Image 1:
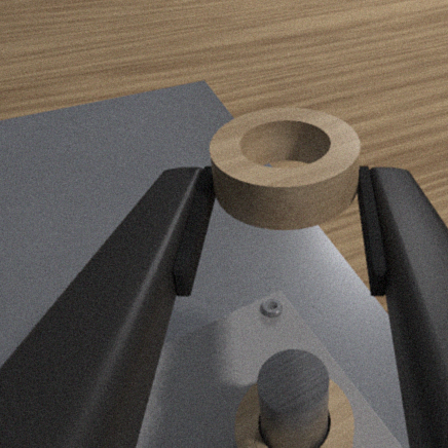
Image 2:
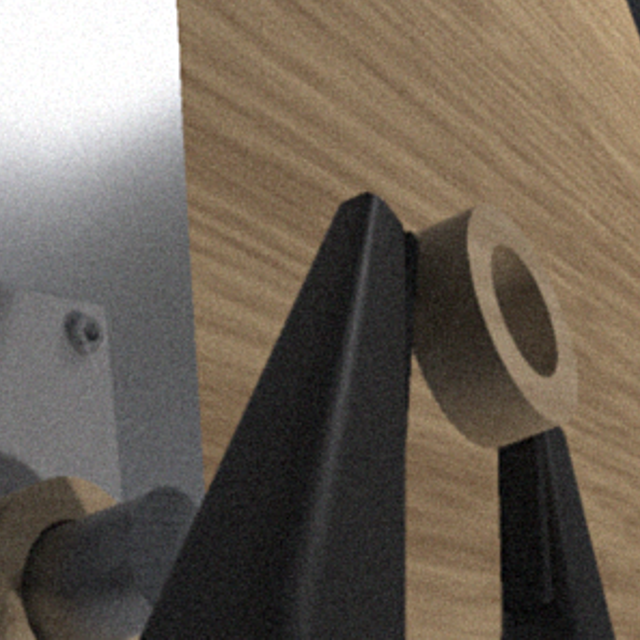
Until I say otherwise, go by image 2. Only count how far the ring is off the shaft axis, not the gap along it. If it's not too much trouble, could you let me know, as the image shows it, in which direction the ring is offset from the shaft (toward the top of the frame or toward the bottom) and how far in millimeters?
Toward the top of the frame, 10.7 mm

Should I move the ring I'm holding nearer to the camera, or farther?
I should move it nearer.
